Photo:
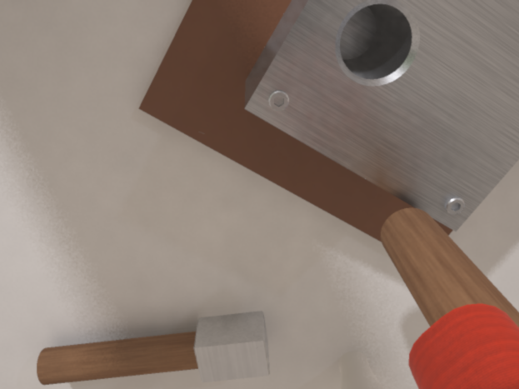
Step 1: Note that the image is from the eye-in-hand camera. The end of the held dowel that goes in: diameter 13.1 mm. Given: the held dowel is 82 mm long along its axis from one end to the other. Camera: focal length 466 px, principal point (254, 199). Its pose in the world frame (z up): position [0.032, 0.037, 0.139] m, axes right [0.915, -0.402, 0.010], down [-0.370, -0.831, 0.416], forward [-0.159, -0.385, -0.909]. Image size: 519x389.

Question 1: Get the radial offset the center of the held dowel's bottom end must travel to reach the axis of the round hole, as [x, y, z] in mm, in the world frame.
[7.3, 43.3, 0.0]
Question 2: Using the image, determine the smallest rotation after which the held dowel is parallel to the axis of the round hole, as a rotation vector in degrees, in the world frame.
[4, -1, 0]
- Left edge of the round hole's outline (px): (340, 43)
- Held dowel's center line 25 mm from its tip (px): (449, 289)
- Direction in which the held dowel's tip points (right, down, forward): [0.00, -0.35, 0.94]
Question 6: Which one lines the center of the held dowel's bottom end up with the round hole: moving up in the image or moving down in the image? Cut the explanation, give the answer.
Up
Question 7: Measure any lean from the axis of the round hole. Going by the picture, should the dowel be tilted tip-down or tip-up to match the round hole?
tip-up
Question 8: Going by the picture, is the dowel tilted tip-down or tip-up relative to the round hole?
tip-down
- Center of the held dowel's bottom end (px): (408, 233)
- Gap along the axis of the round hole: 5.1 mm
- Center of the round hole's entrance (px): (377, 43)
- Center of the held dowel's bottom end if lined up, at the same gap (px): (383, 46)
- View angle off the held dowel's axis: 30°
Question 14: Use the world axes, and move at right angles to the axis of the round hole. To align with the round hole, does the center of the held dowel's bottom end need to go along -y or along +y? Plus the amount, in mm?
+y, 43.3 mm
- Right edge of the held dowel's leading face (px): (435, 233)
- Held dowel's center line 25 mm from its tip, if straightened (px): (449, 297)
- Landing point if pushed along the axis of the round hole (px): (401, 223)
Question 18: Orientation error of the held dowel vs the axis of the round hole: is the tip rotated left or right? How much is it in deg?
Right, 1°
